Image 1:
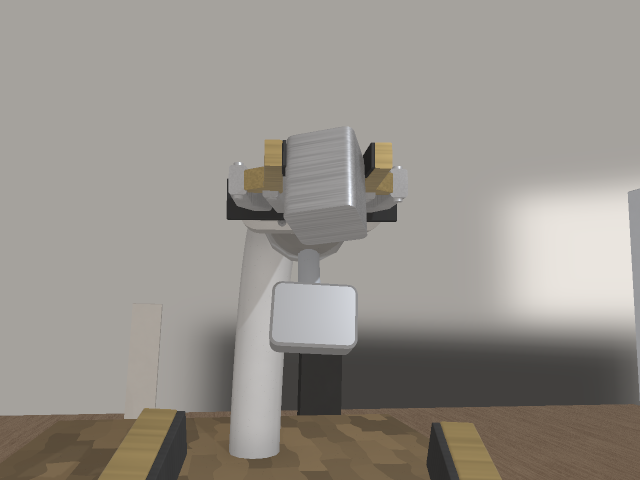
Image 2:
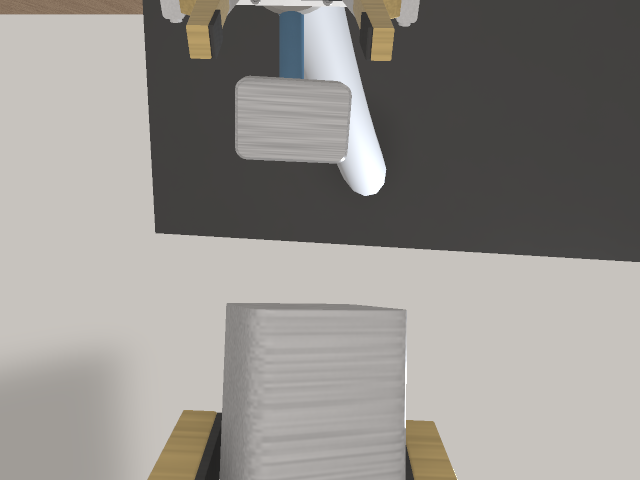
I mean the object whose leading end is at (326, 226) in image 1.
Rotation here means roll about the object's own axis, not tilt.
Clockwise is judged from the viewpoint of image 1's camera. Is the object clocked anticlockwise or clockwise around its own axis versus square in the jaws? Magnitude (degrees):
anticlockwise, 19°
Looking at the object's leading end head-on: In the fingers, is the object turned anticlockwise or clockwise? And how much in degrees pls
anticlockwise, 19°
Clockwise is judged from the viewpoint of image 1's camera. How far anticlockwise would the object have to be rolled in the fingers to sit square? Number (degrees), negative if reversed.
-19
